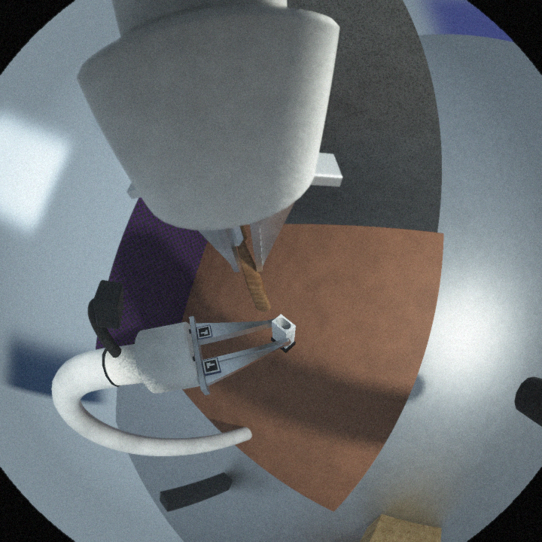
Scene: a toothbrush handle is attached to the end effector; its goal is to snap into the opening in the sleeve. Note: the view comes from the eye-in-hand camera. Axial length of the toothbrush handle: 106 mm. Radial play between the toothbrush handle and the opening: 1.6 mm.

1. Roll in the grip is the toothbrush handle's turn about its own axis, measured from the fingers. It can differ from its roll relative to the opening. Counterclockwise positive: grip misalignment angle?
-14°
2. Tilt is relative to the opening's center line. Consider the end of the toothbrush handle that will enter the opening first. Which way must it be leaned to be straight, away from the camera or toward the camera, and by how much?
Away from the camera, 2°
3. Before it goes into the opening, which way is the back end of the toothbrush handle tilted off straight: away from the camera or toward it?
The back end is tilted 2° away from the camera.
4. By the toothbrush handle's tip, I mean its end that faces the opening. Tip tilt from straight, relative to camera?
2° toward the camera.
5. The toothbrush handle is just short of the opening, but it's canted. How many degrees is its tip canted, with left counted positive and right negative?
-10°
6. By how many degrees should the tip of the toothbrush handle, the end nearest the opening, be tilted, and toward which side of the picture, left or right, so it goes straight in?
10° to the left
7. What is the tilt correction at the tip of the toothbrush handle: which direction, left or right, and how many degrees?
Left, 10°
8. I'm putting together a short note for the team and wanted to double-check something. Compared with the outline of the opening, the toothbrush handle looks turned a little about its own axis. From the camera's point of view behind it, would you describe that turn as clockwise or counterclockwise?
Counterclockwise
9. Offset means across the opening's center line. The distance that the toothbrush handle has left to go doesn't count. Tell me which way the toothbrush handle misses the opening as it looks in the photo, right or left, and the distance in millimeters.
Left, 19.2 millimeters
